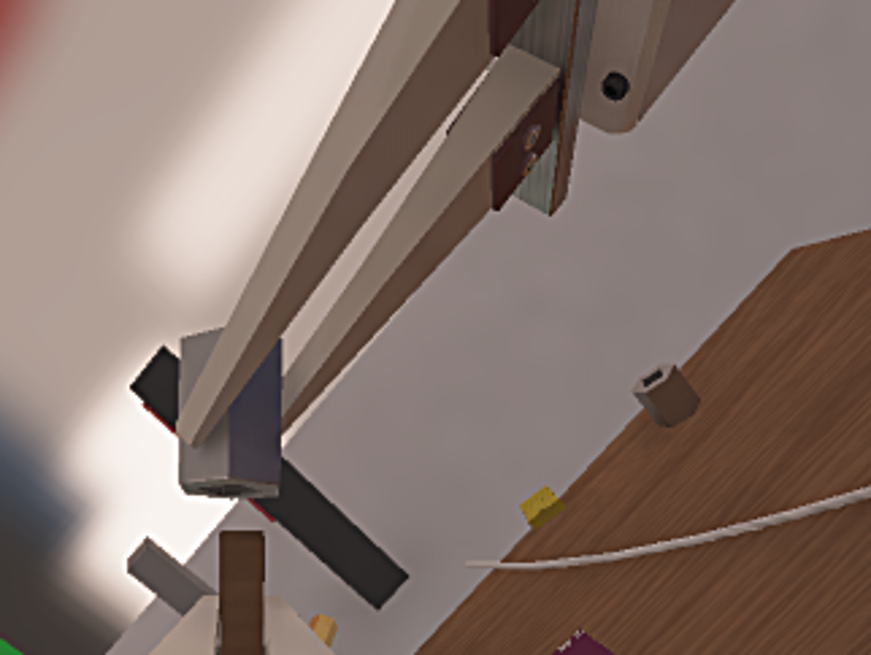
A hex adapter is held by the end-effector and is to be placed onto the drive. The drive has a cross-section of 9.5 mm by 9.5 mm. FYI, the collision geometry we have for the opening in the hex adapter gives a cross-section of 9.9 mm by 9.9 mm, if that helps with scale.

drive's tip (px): [241, 534]
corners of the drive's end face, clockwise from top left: [220, 530], [263, 530], [265, 539], [218, 539]
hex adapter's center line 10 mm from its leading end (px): [230, 440]
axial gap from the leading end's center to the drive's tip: 9.9 mm
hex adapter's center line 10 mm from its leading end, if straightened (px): [229, 439]
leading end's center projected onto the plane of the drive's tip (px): [230, 538]

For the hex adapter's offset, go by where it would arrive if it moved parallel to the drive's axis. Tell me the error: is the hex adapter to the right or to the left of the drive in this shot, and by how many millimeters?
To the left, 2.5 millimeters

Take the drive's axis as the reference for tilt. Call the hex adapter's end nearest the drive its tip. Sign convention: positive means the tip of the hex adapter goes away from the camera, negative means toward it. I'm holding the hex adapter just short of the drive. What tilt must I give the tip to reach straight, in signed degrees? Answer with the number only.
19

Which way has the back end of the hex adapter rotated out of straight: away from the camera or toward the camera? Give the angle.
Away from the camera, 19°

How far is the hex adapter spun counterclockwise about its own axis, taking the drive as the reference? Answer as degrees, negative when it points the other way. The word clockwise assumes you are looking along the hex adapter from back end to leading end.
-31

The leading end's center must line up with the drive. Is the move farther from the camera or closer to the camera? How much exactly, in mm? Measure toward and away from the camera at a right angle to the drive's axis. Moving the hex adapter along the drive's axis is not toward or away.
Hard to tell from this view: probably between 1.0 mm farther and 13.0 mm farther. A closer look or another angle would help.
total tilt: 19°
